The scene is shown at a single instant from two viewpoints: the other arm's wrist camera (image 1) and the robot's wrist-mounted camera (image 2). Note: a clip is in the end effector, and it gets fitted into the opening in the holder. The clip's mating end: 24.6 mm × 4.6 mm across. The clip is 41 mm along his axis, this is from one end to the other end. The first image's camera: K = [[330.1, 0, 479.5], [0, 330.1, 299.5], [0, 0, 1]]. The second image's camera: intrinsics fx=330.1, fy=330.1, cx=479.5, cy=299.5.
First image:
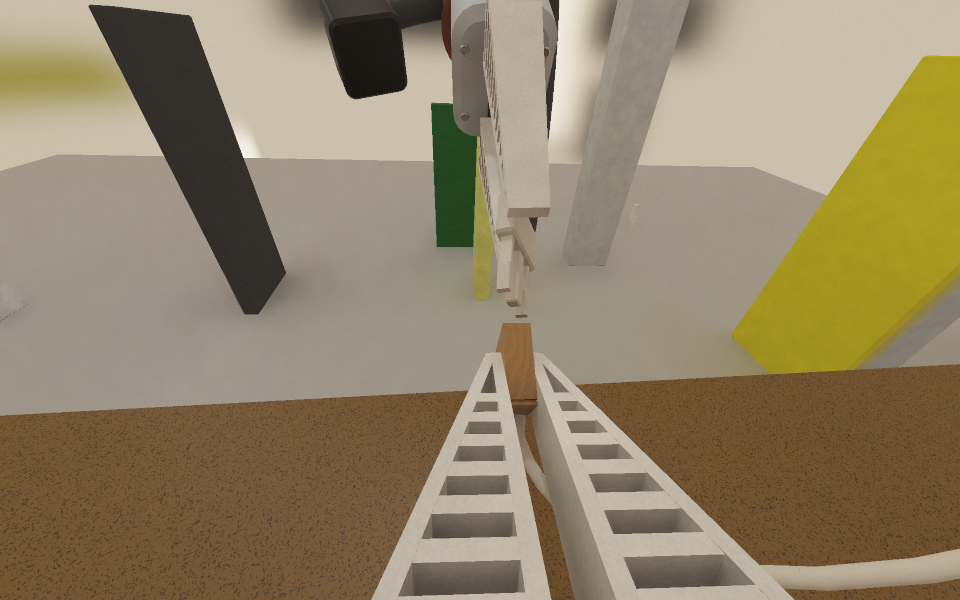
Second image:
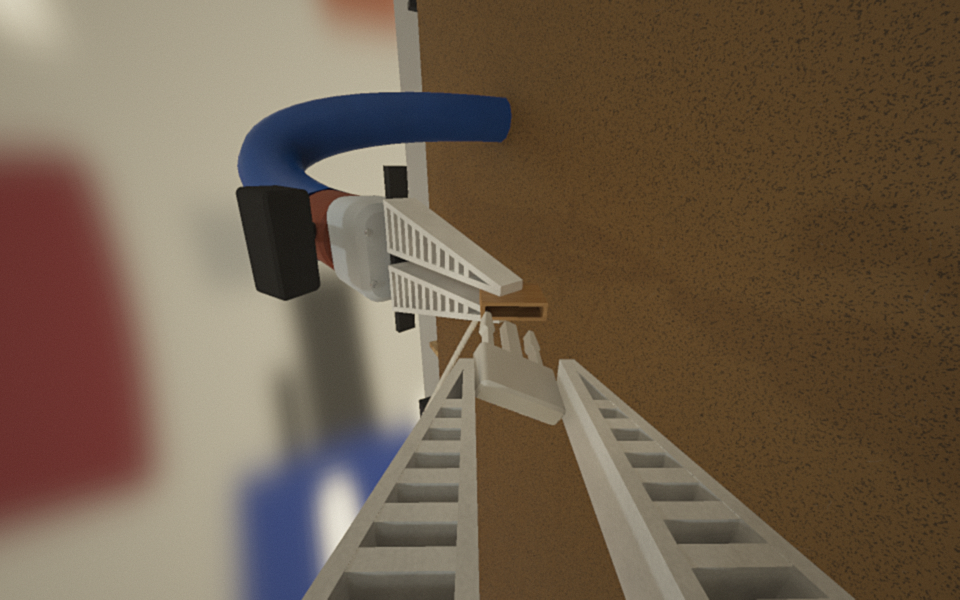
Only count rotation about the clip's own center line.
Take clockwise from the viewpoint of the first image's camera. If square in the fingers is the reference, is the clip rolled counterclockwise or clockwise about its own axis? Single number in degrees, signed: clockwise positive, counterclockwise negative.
-26

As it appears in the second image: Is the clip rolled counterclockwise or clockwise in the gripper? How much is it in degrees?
26 deg clockwise

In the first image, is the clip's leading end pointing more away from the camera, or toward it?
Toward

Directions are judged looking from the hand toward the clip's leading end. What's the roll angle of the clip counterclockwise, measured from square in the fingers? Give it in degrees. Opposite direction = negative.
-26
